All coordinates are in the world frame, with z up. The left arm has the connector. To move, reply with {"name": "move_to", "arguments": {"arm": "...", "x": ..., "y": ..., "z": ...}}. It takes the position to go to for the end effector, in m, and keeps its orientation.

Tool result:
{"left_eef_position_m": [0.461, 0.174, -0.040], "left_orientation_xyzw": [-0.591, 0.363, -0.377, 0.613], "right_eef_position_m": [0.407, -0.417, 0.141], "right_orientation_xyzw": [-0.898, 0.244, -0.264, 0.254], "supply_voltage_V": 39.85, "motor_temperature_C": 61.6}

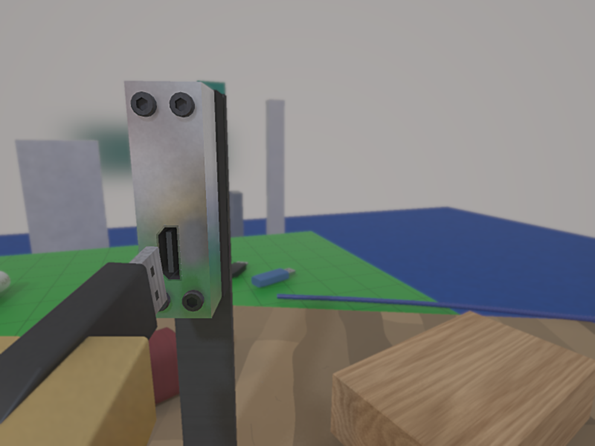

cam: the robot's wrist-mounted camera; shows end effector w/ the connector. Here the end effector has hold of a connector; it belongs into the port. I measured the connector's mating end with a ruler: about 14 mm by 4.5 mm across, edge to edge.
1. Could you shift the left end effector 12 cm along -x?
{"name": "move_to", "arguments": {"arm": "left", "x": 0.341, "y": 0.174, "z": -0.040}}
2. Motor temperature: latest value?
61.6 C
